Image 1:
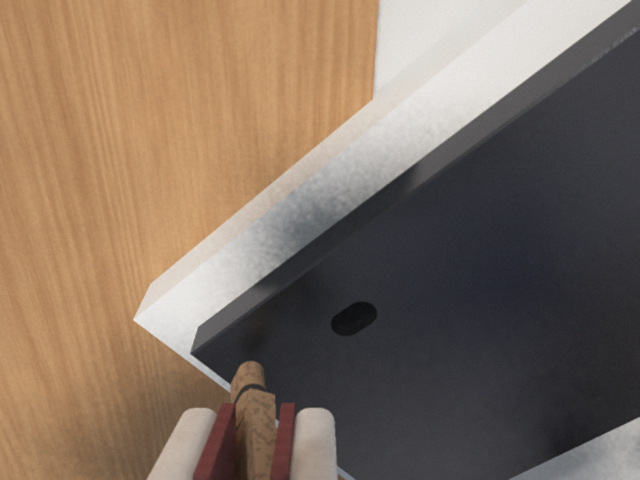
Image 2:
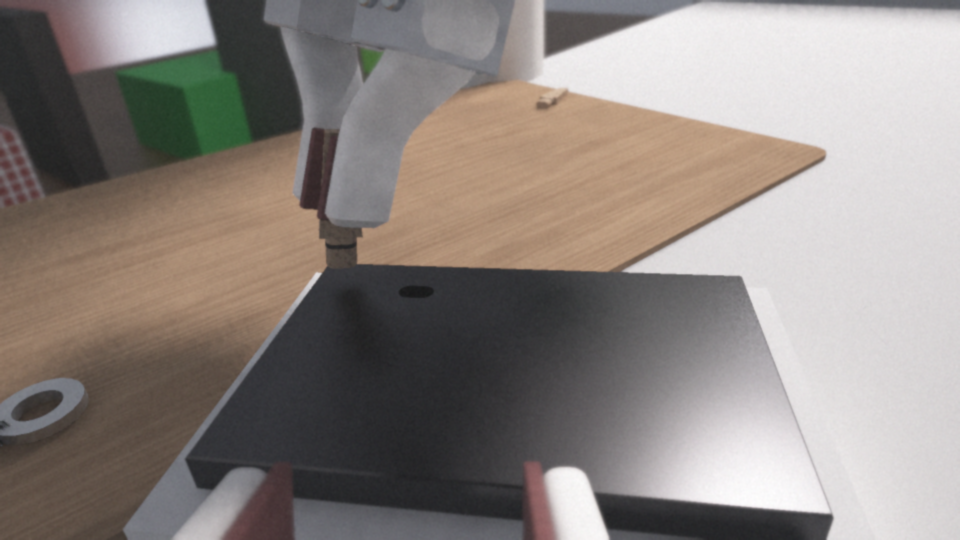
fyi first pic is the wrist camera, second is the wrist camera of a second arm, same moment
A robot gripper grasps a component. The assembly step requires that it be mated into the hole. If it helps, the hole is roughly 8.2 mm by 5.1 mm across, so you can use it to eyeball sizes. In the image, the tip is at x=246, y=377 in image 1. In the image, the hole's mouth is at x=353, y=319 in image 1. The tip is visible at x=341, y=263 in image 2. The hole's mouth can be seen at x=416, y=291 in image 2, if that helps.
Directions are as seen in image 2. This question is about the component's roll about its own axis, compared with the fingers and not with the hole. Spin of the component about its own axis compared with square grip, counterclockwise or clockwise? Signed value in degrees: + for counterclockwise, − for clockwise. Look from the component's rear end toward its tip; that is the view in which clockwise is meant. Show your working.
Across its tip, its midline runs from x=326, y=264 to x=357, y=262
Square in the fingers, that would run from x=328, y=268 to x=355, y=258
So it's rolled about 26° clockwise
Answer: -26

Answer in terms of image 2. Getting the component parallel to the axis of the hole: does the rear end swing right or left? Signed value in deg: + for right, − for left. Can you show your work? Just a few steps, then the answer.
Tip at x=341, y=263
30 mm back along its center line: x=337, y=145
If it were straight, that would be at x=317, y=139
The difference has a component of 19.3 px right
At about 4.89 px/mm, that's 19.3 / 4.89 = 3.9 mm
Its rear end leans asin(3.9 / 30) = 7° that way, so its tip points left
Answer: -7

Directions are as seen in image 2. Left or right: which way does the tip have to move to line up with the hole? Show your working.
Tip at x=341, y=263, hole at x=416, y=291
Gap along the axis ≈ 4.1 mm
Pushed straight in, it lands at x=344, y=278
Its miss has a component of 68.2 px left
Scale that way ≈ 4.36 px/mm
Offset = 68.2 / 4.36 = 15.6 mm
Answer: right

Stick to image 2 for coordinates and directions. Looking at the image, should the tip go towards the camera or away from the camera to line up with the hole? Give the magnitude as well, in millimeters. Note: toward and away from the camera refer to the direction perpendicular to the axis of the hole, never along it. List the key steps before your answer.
Image 2: tip at x=341, y=263, hole at x=416, y=291
Image 1: tip at x=246, y=377, hole at x=353, y=319
Let g be the gap along the axis, d the offset away from image 2's camera, and s the offset to the right in image 2
s ≈ -15.6 mm
In image 2 it looks 8.9 mm out along the axis: 0.85 g + 0.52 d + 0.03 s = 8.9
In image 1 it looks -18.0 mm across the axis (right is positive): -0.84 d + 0.54 s = -18.0
Solving: g = 4.0 mm, d = 11.4 mm
Answer: towards, 11.4 mm

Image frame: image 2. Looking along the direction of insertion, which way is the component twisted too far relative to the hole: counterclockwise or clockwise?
counterclockwise

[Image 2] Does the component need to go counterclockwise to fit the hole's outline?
No

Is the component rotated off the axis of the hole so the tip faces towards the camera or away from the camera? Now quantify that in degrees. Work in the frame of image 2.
away, 7°

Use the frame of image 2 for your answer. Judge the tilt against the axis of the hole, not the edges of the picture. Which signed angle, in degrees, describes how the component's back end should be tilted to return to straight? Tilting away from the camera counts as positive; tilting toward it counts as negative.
+7°
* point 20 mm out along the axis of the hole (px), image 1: x=362, y=418
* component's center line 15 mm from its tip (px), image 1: x=252, y=451
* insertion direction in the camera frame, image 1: [0.00, -0.51, 0.86]
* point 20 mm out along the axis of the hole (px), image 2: x=405, y=211
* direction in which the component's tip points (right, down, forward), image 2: [-0.10, 0.81, 0.58]
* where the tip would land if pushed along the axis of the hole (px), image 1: x=249, y=360

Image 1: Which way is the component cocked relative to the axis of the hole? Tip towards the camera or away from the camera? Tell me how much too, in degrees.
away, 4°

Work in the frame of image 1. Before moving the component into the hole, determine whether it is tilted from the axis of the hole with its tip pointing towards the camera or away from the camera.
away
